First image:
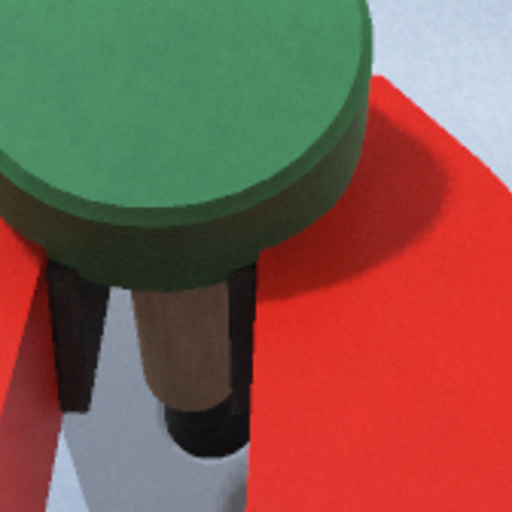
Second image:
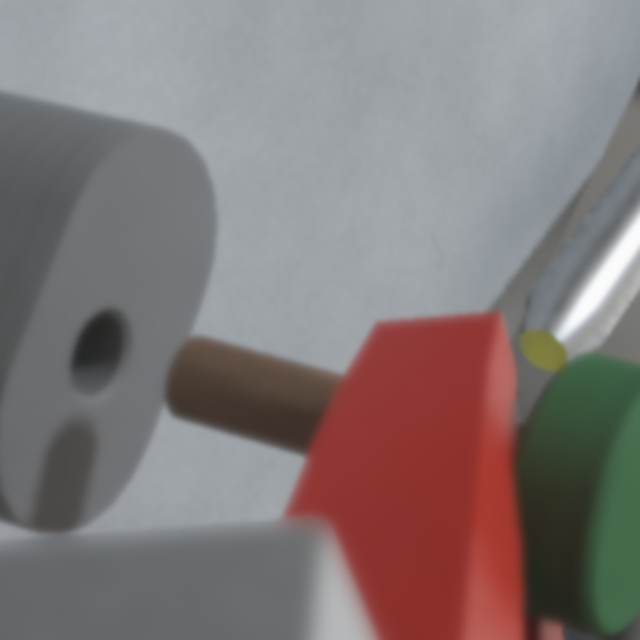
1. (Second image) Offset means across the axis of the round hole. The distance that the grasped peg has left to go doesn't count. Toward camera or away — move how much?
0.7 mm away from the camera.
